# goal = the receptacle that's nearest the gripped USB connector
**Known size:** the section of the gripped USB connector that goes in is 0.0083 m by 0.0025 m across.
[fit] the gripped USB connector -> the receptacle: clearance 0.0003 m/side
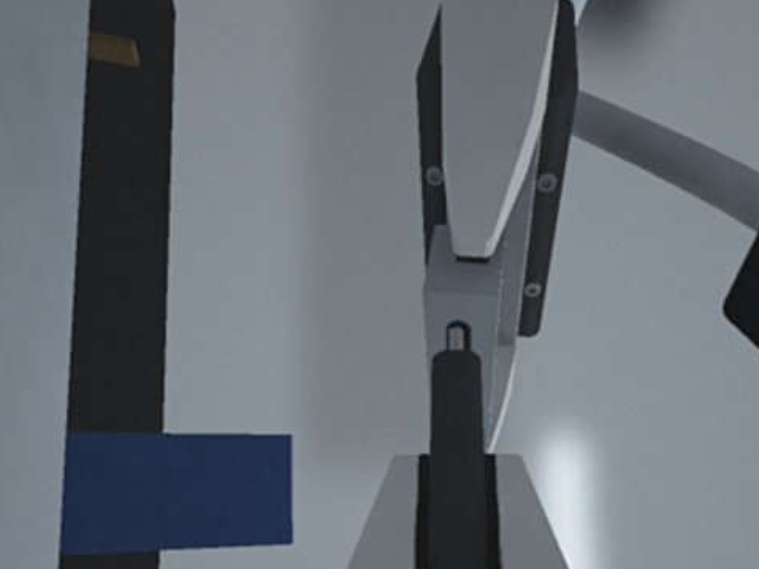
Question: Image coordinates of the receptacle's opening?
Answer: (458, 341)

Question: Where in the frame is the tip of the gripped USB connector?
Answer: (456, 343)

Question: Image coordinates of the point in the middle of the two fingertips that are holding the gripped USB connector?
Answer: (457, 462)

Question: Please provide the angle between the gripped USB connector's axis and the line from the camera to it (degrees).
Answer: 48 degrees

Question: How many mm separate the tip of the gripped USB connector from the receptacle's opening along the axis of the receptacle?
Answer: 4.5 mm

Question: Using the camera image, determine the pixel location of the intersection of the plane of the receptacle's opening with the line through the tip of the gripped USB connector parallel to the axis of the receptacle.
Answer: (458, 324)

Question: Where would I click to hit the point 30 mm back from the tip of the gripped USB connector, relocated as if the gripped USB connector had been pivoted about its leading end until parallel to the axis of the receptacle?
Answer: (435, 491)

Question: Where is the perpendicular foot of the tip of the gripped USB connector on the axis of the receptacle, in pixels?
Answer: (456, 359)

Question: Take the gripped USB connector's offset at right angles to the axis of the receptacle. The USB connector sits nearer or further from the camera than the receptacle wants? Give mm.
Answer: Nearer, 4.1 mm.

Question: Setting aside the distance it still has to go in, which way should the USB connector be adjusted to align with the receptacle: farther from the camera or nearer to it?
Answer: Farther

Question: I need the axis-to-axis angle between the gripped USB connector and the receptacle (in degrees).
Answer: 6 degrees
